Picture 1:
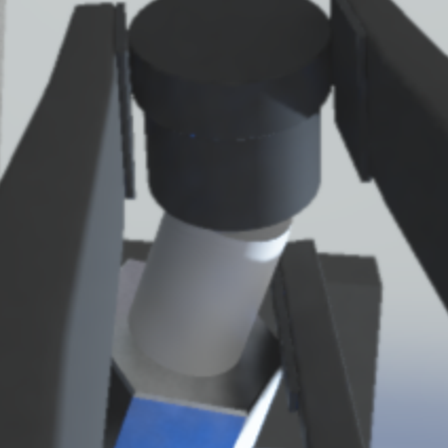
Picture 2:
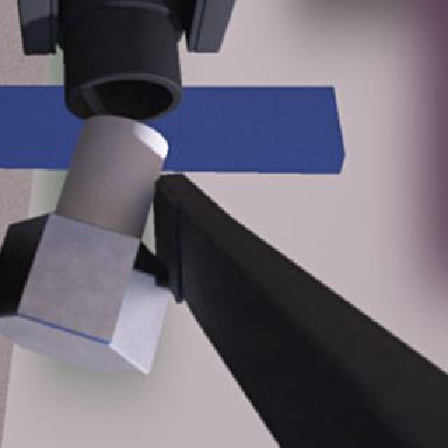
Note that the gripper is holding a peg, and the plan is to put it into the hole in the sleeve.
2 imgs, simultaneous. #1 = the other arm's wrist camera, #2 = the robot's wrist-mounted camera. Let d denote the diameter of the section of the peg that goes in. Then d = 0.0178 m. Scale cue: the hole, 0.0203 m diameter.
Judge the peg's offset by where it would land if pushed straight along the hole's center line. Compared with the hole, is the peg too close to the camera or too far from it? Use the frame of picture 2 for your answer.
Too far
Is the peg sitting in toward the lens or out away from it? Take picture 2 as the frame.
out
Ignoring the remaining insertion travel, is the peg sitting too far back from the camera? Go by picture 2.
Yes.
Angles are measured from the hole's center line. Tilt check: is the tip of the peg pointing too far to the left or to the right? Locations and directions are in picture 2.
right
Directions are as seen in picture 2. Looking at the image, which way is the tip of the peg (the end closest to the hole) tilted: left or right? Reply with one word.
right
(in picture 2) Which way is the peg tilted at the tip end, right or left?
Right
